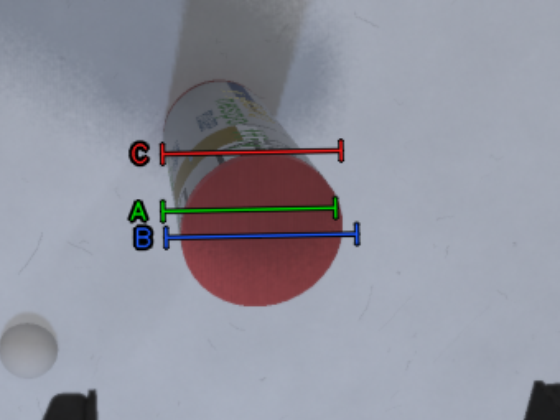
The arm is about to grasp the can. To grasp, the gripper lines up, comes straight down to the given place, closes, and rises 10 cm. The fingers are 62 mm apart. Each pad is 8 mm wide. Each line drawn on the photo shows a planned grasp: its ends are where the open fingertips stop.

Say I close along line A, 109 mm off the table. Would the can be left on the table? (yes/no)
no
